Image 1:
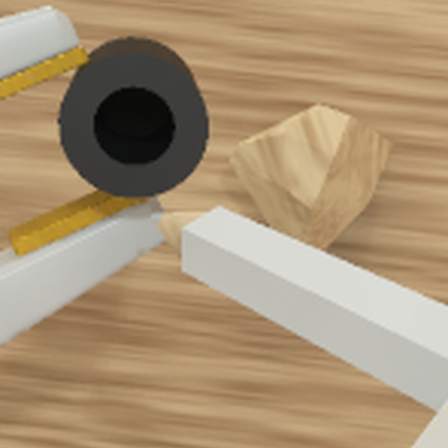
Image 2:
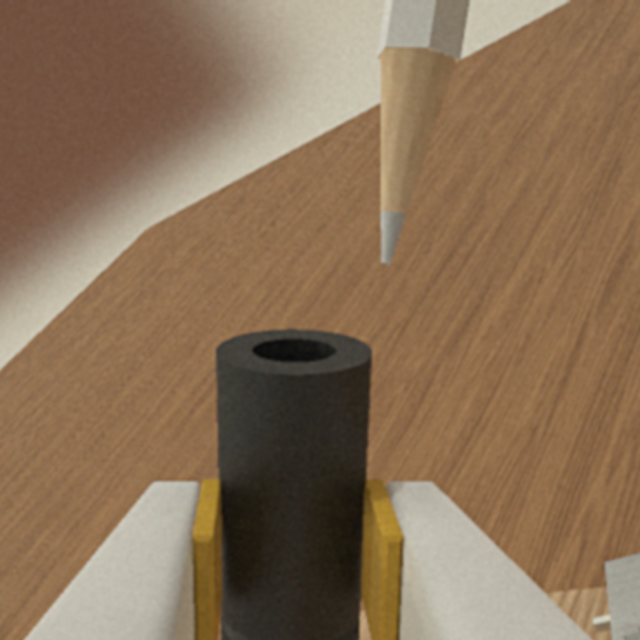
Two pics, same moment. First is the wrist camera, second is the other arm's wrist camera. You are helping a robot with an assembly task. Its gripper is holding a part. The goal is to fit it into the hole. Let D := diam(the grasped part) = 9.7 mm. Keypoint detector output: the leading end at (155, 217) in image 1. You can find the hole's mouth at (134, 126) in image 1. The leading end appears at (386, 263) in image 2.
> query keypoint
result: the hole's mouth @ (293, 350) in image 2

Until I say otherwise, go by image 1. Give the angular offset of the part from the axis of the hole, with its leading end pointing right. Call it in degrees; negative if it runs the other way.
-17.2
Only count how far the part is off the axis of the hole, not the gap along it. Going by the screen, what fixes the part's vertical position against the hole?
Bring it higher
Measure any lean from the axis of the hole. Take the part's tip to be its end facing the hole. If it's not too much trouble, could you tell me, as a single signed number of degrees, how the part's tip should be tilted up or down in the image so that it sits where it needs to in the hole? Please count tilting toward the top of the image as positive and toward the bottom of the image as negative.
-1.7°
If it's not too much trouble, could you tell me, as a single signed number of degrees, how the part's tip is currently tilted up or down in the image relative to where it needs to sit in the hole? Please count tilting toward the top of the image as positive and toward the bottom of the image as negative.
+1.7°
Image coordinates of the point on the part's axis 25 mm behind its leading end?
(225, 251)
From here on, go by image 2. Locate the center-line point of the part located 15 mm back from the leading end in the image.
(407, 128)
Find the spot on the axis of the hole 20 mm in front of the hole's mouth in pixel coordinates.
(296, 178)
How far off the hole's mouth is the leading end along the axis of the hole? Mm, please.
11 mm
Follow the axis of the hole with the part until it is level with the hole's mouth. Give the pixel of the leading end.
(381, 355)
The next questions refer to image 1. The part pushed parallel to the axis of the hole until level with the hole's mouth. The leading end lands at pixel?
(154, 205)
